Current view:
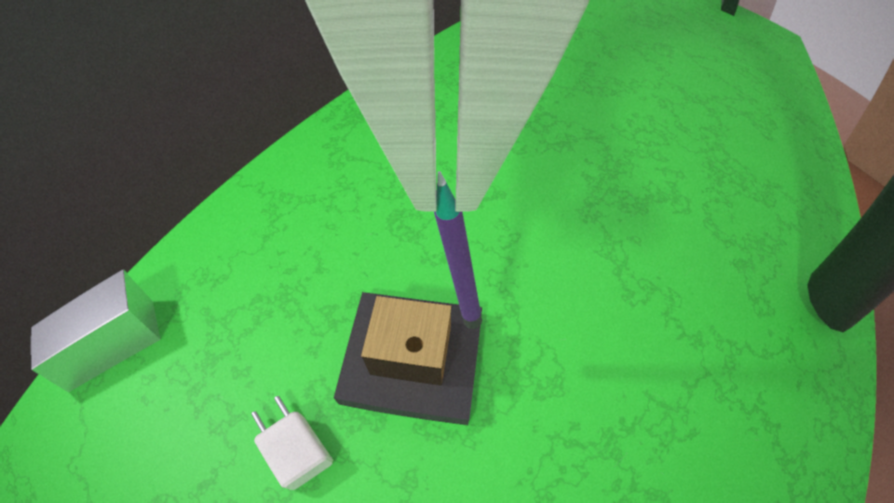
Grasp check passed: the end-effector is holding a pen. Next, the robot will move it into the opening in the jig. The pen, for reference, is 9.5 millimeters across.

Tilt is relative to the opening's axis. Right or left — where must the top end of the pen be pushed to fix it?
It must be pushed to the right.
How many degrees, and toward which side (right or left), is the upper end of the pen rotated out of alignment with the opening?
9° to the left
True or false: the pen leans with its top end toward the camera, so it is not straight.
True
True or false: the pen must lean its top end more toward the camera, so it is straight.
False
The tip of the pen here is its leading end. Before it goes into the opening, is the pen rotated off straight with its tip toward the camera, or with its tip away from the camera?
It's rotated with its tip away from the camera.
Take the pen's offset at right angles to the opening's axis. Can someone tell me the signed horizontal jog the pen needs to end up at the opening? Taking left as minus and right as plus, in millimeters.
-32 mm
